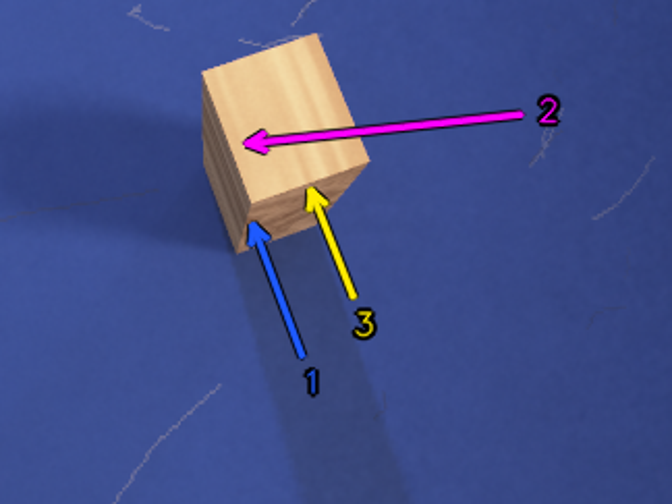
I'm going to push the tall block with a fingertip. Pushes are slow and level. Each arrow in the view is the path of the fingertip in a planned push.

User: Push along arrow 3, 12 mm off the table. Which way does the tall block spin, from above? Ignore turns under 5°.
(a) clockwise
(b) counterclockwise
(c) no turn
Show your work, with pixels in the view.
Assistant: The push goes from (353, 296) to (311, 190).
In the view, it goes mostly up.
The center of mass is at (269, 162). Projected to the push's height, it's at (262, 185).
The push's line passes right of the center of mass.
Pushing up, right of the center of mass, turns it counterclockwise.
Answer: b
